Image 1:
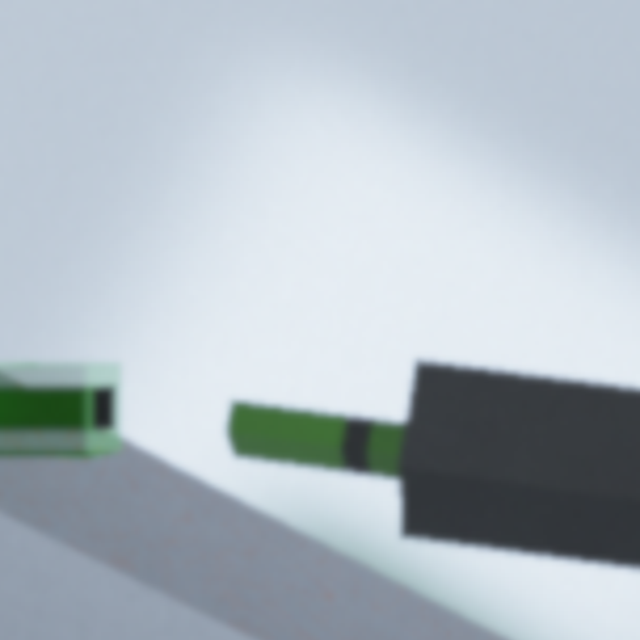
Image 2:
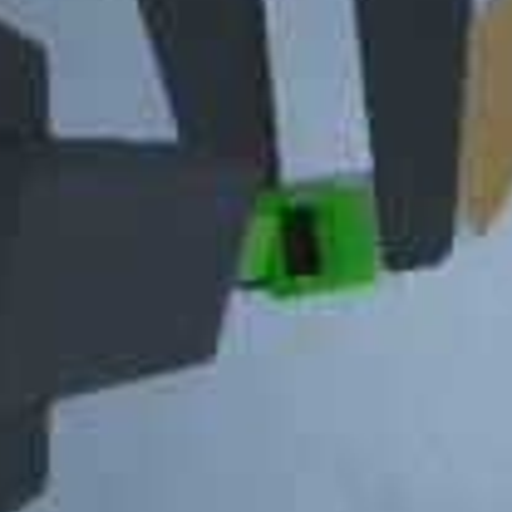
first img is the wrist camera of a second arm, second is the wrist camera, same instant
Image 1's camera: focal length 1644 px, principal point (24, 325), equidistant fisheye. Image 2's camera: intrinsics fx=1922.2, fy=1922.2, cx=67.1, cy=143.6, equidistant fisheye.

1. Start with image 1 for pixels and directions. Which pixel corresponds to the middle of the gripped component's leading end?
(231, 428)
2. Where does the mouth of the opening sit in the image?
(105, 408)
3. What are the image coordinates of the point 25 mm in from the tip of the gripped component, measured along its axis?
(572, 474)
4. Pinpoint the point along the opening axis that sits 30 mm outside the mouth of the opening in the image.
(511, 404)
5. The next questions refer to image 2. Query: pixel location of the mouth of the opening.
(300, 241)
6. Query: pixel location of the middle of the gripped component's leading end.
(256, 243)
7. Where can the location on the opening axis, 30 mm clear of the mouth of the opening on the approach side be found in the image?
(208, 244)
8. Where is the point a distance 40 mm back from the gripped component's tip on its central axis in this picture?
(28, 270)
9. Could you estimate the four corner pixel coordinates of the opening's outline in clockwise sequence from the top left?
(278, 208), (313, 203), (322, 273), (287, 278)
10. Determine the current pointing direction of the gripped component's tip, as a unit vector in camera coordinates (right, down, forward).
[0.47, 0.00, 0.88]
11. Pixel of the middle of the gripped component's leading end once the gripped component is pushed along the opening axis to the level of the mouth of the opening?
(283, 241)
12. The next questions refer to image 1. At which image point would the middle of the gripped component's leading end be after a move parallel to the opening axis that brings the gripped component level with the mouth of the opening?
(104, 428)
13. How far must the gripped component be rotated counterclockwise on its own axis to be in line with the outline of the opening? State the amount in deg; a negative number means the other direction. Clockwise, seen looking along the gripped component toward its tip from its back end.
23.8
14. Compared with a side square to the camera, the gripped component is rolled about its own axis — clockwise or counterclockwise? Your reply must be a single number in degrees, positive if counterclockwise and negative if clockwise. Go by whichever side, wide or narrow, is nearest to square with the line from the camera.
-19.7
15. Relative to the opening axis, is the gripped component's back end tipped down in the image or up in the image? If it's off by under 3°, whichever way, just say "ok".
down
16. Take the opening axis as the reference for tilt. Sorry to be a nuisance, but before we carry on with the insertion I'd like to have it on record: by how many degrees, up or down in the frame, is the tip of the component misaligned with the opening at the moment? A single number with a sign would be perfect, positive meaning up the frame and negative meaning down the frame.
+8.0°
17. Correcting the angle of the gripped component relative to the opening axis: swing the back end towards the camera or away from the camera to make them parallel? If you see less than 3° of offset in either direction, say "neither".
neither
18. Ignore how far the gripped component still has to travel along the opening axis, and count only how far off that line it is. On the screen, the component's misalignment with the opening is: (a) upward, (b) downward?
(b) downward
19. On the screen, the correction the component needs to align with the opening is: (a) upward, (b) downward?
(a) upward
